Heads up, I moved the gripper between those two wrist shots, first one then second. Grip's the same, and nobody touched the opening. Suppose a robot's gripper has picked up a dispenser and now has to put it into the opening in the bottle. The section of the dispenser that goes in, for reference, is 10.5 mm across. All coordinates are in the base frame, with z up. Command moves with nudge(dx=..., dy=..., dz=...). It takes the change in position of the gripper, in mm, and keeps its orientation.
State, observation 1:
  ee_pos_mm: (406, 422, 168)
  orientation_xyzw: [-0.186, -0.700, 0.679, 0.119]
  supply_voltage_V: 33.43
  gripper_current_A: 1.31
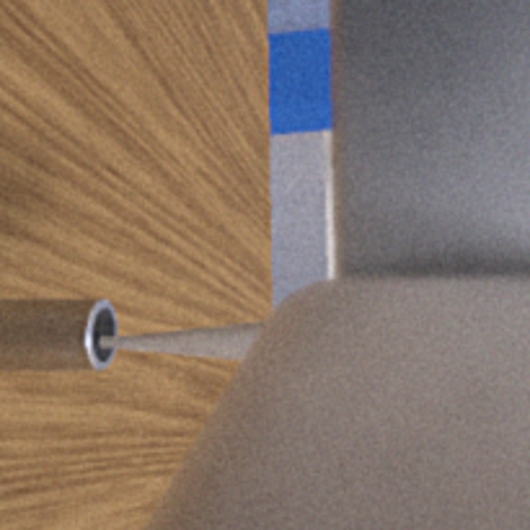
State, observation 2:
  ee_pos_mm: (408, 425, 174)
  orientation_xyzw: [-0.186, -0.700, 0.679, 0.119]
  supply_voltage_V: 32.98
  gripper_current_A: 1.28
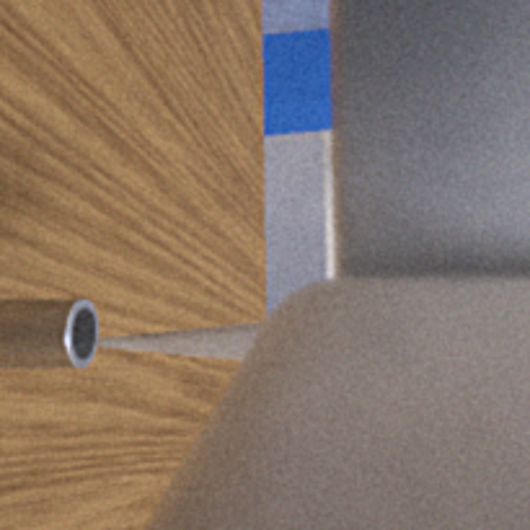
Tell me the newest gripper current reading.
1.28 A
